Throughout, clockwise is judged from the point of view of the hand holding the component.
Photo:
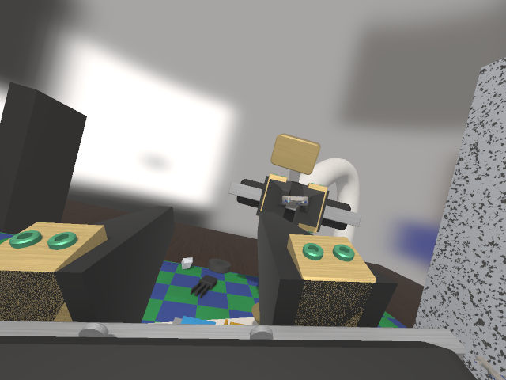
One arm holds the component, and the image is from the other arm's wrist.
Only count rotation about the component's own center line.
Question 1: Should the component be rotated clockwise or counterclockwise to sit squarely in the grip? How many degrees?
12° counterclockwise
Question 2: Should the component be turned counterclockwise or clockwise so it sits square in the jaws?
counterclockwise
